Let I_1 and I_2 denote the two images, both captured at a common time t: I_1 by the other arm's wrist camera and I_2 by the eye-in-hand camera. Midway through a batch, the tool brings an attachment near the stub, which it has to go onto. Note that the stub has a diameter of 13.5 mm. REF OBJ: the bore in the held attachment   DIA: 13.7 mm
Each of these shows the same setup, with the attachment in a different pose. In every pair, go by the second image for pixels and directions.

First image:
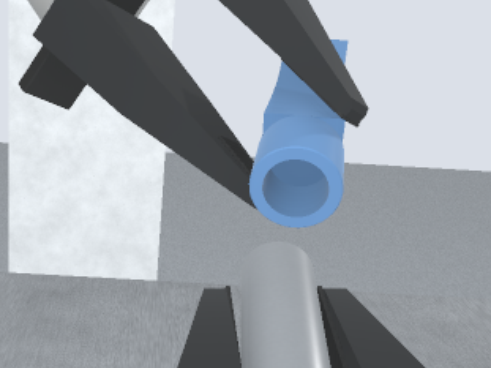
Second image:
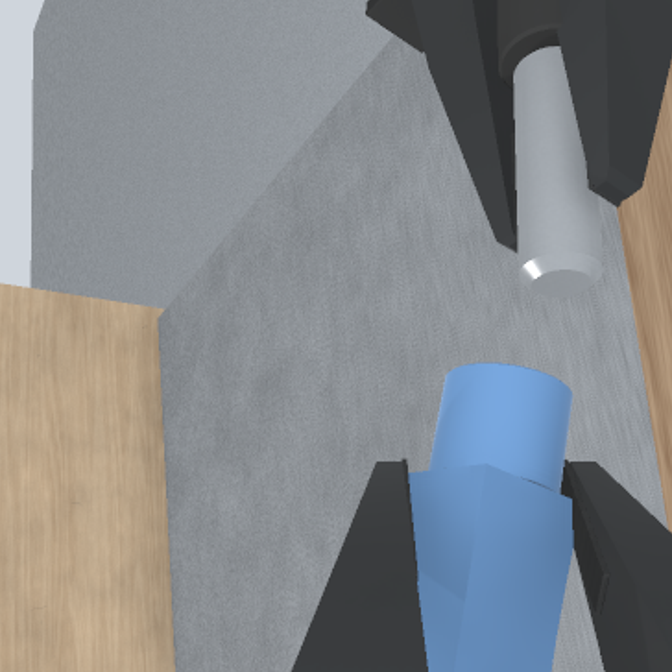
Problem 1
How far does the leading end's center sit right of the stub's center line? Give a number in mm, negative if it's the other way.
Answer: -9

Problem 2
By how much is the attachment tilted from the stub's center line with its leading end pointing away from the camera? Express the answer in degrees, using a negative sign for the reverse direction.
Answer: -0.2

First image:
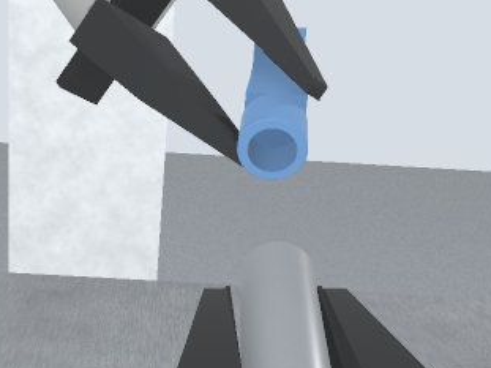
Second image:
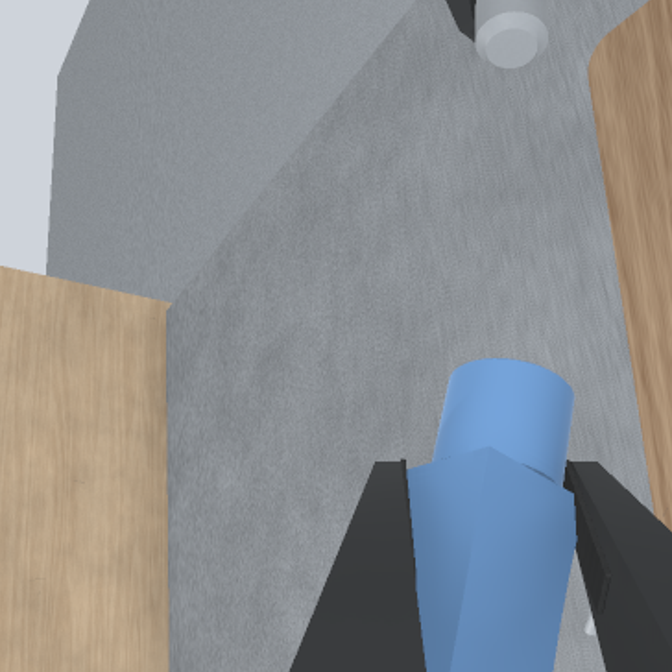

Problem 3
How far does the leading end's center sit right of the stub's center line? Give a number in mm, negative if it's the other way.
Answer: 0

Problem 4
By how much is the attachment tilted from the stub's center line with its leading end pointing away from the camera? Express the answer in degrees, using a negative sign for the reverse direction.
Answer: 4.3

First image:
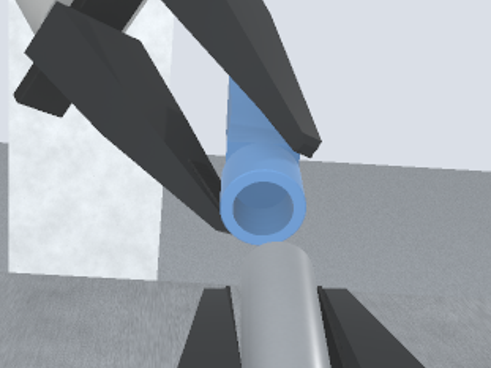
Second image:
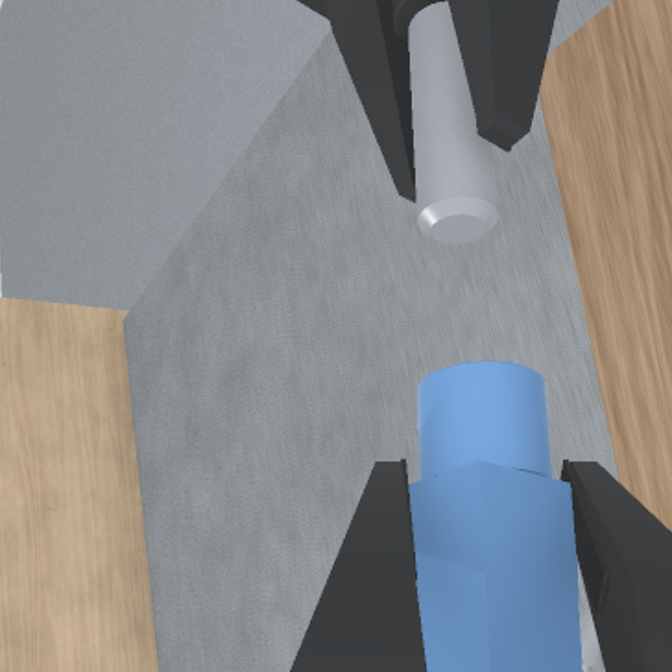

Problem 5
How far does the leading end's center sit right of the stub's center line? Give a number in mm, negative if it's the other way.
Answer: 2

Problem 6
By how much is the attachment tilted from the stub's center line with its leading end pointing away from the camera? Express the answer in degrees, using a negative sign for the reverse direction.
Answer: 1.9
